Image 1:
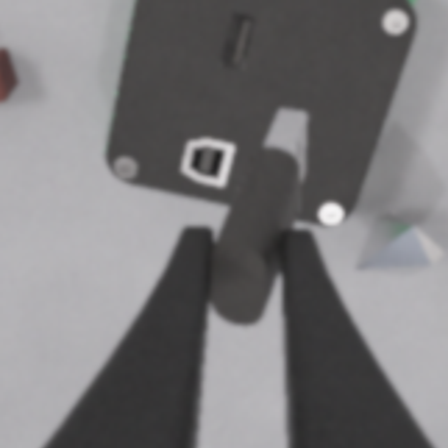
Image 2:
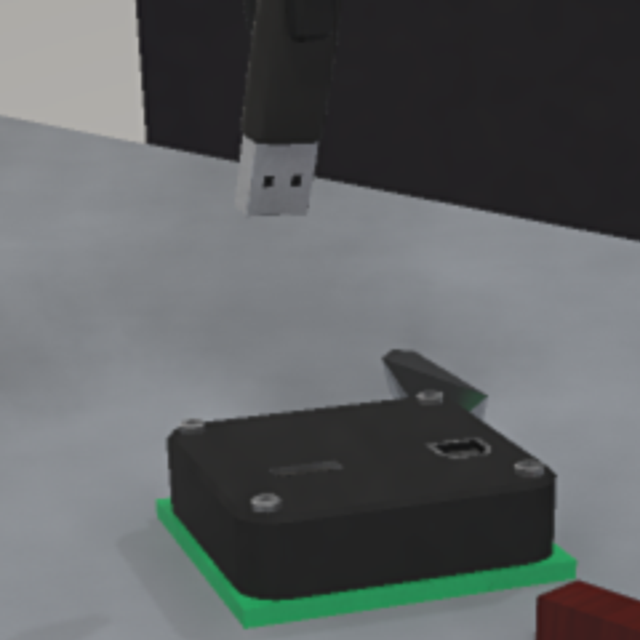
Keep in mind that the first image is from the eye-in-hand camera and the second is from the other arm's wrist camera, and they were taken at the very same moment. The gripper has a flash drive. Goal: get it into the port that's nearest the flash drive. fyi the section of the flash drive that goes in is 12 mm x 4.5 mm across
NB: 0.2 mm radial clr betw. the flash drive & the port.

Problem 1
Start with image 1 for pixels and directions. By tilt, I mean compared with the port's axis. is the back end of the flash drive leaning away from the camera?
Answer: yes

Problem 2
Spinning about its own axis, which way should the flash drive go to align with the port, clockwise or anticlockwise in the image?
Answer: It should go clockwise.

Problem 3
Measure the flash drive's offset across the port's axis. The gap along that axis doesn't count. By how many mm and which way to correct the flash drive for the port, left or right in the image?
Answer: 10 mm left

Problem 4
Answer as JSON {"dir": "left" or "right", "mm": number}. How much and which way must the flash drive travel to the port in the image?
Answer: {"dir": "left", "mm": 10}

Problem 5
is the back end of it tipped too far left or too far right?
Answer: left

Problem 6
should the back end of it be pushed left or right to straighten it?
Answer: right
